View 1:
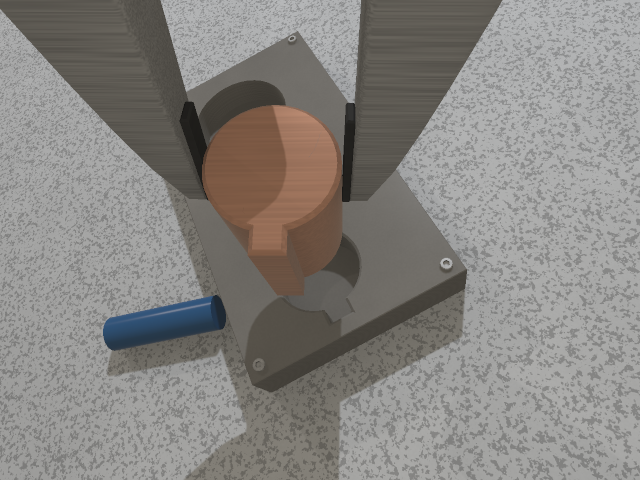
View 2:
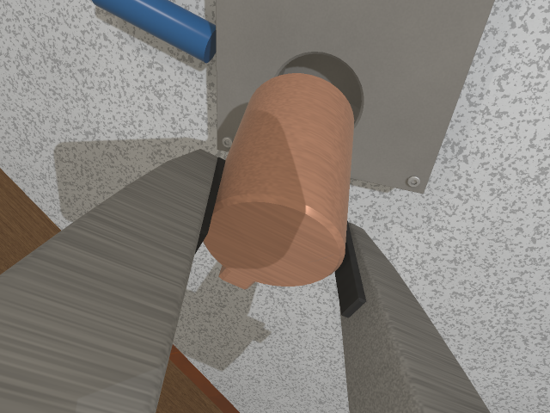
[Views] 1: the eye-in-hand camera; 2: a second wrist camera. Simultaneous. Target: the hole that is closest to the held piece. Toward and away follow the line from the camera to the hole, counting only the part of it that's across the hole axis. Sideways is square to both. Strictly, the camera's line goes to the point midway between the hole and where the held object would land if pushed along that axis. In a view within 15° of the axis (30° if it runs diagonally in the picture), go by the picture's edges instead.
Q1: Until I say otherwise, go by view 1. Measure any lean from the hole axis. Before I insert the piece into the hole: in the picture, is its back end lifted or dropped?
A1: Dropped
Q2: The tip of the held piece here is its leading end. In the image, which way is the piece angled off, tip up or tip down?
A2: Tip up
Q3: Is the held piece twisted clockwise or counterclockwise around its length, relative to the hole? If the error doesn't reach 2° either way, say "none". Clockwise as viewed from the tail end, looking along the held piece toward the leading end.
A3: Clockwise
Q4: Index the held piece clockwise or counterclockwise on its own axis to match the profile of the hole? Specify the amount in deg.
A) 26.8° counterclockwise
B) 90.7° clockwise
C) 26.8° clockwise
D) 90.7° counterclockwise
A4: A
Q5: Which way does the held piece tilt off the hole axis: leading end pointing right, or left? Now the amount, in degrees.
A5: Left, 11.2°
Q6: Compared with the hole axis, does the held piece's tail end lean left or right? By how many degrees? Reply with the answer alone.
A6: Right, 11.2°
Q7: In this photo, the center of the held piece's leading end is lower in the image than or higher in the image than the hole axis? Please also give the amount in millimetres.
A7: Higher, 3 mm
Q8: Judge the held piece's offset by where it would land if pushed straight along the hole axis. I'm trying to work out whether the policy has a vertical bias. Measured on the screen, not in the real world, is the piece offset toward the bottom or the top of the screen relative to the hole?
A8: Top
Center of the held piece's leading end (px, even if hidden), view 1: (293, 231)
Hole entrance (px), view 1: (316, 268)
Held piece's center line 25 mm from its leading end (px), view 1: (284, 205)
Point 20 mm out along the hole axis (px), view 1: (302, 248)
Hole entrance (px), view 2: (315, 102)
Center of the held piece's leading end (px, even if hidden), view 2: (299, 121)
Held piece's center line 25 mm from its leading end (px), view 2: (287, 172)
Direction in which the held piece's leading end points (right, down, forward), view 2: [0.18, -0.73, 0.66]
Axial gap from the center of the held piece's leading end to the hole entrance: 28 mm
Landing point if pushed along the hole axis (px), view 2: (316, 93)
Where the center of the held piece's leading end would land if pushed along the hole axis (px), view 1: (313, 261)
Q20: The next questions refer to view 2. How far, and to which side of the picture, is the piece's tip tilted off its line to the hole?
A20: 10.8° to the left
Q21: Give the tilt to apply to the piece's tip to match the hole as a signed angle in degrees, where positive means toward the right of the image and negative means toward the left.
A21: +10.8°
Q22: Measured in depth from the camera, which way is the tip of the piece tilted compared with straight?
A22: Toward the camera
